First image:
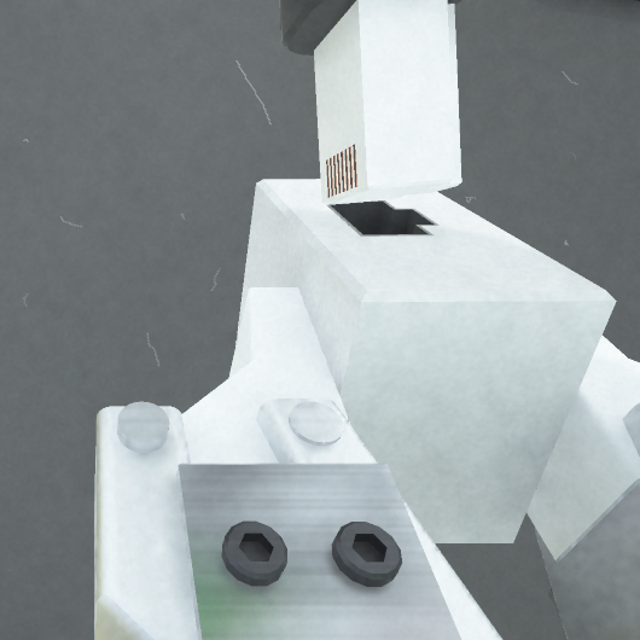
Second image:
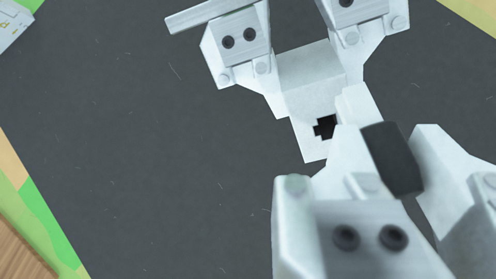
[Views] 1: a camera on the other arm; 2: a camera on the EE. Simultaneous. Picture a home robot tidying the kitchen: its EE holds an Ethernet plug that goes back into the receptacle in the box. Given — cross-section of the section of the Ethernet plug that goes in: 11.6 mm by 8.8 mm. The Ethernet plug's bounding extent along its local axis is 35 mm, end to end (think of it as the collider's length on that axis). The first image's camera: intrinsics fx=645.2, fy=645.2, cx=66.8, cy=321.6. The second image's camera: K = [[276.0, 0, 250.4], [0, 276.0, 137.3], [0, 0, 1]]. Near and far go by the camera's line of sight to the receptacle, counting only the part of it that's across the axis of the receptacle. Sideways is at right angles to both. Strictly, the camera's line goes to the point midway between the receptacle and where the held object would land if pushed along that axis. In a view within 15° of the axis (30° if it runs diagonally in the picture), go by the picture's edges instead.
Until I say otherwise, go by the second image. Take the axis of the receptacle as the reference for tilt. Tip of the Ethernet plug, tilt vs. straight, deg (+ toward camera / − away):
25°
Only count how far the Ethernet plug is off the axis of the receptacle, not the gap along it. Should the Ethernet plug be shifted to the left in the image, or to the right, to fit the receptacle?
It should be shifted to the left.
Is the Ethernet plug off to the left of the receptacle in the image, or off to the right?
It's off to the right.
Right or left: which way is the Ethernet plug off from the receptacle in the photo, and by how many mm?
Right, 11 mm
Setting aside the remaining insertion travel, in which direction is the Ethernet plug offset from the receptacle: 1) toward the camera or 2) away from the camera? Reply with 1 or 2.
1
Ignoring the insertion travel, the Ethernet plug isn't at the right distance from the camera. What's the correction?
Move it farther from the camera.
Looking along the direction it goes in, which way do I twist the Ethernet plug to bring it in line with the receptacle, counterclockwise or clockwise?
Twist it 3° counterclockwise.
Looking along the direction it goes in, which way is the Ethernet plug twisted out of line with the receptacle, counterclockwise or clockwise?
It's twisted 3° clockwise out of line.
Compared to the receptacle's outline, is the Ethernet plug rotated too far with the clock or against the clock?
with
